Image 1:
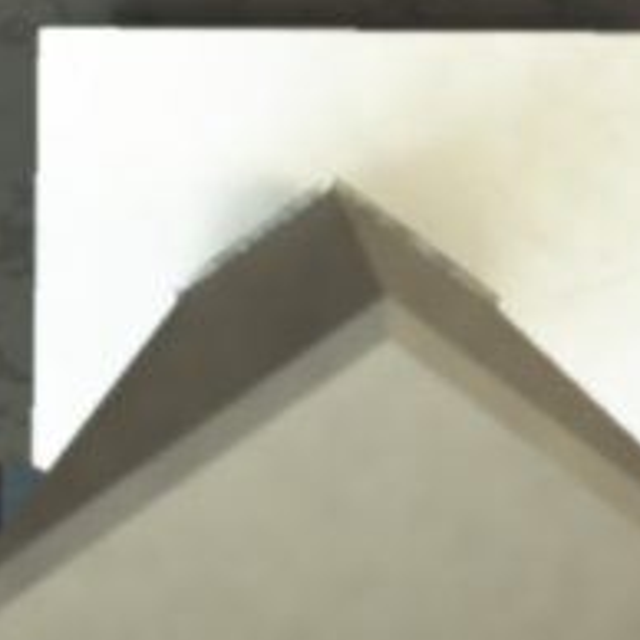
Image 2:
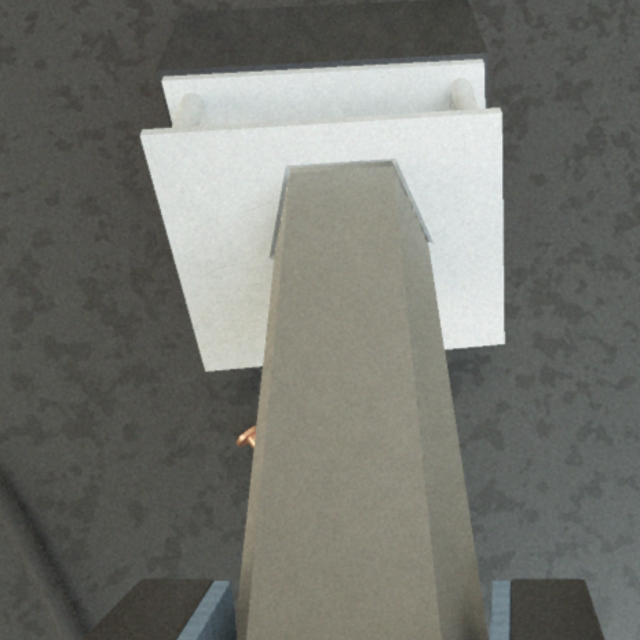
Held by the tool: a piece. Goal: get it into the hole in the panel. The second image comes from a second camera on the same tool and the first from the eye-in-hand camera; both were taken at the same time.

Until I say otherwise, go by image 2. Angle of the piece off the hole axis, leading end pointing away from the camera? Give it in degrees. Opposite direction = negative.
0
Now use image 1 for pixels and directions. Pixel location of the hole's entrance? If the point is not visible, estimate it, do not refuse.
[334, 344]
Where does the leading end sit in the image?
[334, 345]
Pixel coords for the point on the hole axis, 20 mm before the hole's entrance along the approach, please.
[336, 367]
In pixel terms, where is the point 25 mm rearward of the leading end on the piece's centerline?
[338, 375]
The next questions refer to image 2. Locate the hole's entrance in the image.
[349, 228]
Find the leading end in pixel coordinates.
[349, 228]
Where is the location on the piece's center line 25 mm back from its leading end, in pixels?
[350, 290]
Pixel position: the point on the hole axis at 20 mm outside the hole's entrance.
[350, 276]
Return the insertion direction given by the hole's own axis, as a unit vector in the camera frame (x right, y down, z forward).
[-0.15, -0.62, 0.77]
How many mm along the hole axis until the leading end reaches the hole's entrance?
0.2 mm
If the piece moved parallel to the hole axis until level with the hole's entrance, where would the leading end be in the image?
[349, 228]
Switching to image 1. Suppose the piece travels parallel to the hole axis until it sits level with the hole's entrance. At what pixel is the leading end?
[334, 345]
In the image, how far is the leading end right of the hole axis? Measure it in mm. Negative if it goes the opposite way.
0.0
